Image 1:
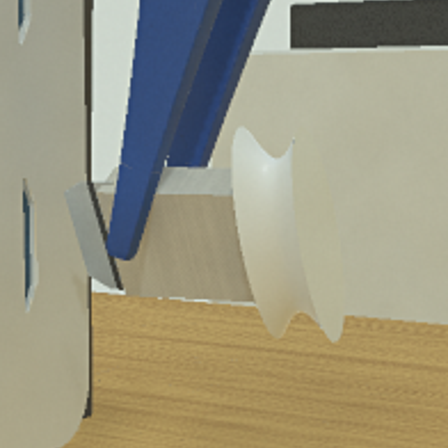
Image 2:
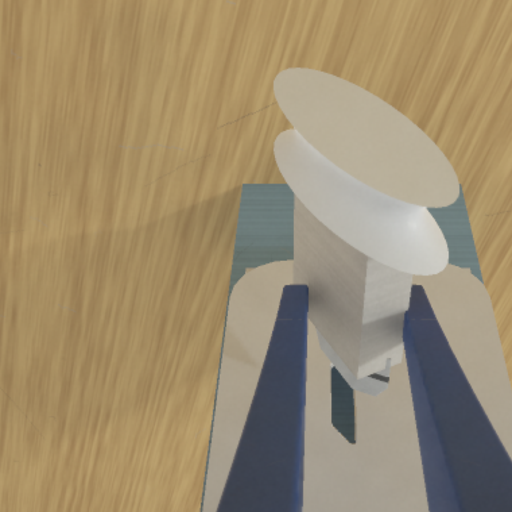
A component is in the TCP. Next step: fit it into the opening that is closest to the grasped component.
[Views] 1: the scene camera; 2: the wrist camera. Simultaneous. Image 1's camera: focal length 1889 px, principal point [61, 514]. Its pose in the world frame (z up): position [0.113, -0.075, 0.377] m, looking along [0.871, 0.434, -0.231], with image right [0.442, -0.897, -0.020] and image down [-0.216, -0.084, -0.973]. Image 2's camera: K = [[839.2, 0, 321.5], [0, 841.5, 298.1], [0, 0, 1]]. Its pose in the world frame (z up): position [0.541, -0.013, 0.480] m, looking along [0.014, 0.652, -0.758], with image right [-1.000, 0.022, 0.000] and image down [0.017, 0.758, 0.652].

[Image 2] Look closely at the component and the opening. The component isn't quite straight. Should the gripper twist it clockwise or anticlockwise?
clockwise
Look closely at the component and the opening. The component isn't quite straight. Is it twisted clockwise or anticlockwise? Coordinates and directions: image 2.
anticlockwise
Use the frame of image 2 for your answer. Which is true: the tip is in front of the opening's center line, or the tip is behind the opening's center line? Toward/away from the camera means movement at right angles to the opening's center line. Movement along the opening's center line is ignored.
In front
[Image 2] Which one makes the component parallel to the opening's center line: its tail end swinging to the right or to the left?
Left
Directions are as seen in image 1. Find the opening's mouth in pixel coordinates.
[30, 244]
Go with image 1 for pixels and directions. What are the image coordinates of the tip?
[79, 230]
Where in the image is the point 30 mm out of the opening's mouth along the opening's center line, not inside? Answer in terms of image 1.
[138, 247]
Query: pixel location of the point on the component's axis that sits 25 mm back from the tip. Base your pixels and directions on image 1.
[170, 233]
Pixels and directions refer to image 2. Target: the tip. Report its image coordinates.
[342, 365]
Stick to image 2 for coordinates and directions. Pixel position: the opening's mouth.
[342, 392]
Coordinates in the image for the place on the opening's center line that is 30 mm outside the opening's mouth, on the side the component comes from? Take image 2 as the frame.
[344, 303]
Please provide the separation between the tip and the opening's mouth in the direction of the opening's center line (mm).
13.8
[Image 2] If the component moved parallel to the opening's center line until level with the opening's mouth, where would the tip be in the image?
[341, 404]
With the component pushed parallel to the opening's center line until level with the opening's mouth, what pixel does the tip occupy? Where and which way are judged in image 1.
[30, 229]
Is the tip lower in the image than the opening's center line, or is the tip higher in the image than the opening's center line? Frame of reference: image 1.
Higher
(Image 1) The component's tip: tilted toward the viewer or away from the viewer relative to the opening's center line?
Away
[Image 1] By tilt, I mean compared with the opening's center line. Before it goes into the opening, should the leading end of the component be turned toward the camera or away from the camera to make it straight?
toward
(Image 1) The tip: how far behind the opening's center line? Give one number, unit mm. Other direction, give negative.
-0.1
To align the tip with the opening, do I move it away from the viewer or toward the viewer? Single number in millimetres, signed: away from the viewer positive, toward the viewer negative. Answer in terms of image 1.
0.1
